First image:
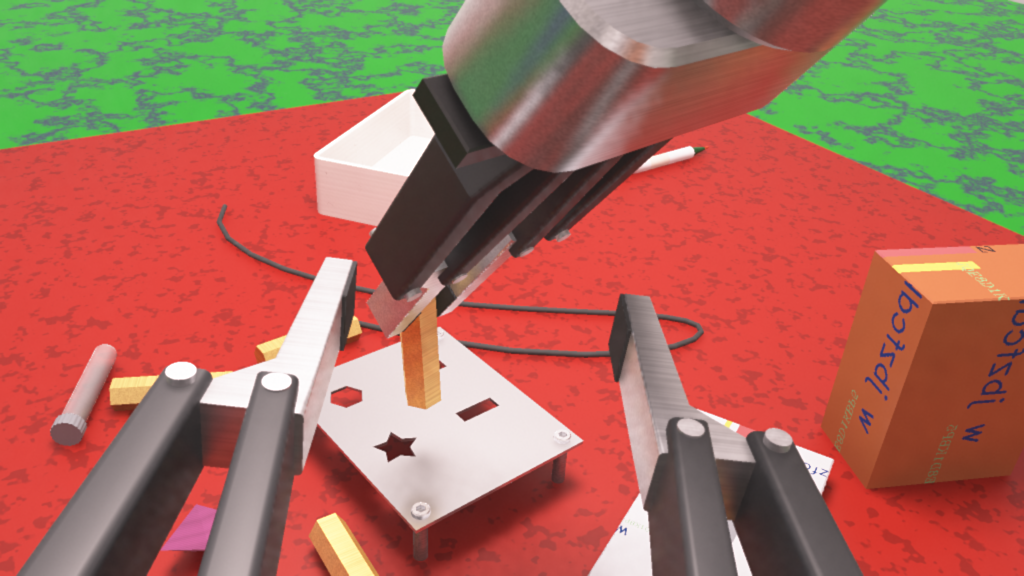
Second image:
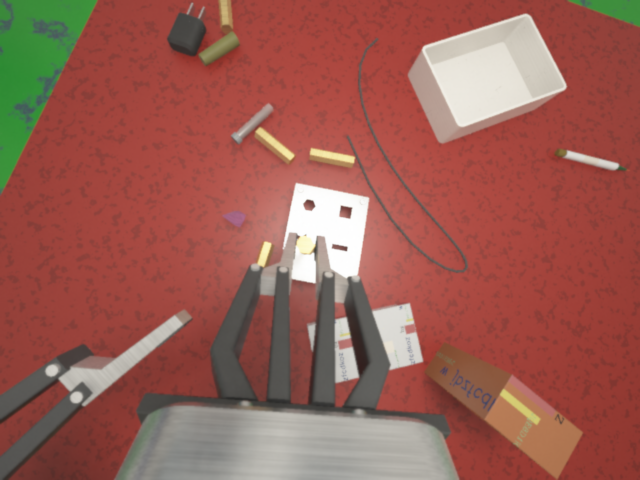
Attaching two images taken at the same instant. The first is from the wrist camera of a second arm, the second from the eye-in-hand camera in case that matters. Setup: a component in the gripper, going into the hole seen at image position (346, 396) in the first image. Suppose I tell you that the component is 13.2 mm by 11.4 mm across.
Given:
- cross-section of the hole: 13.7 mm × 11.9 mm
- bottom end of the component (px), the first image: [423, 396]
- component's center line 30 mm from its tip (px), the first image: [418, 327]
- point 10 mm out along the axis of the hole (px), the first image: [345, 375]
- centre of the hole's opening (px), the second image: [309, 205]
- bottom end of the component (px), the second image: [308, 248]
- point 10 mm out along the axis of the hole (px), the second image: [309, 202]
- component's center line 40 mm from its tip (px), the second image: [305, 245]
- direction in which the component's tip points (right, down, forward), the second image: [0.02, 0.10, 0.99]
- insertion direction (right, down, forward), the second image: [-0.08, 0.12, 0.99]
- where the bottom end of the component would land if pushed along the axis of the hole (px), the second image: [306, 250]
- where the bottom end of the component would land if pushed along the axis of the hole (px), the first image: [423, 454]
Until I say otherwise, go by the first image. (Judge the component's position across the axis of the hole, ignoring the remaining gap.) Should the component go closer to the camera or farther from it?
Farther
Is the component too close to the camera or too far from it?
Too close
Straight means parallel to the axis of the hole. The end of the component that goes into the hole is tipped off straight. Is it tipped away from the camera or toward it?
away
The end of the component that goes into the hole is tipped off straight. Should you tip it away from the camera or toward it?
toward
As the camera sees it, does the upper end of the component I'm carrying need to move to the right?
Yes
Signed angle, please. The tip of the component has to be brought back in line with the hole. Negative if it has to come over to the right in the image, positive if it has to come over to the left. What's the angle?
3°
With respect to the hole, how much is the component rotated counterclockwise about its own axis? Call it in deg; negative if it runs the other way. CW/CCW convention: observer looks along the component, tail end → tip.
4
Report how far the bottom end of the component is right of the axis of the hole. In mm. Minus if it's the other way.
27
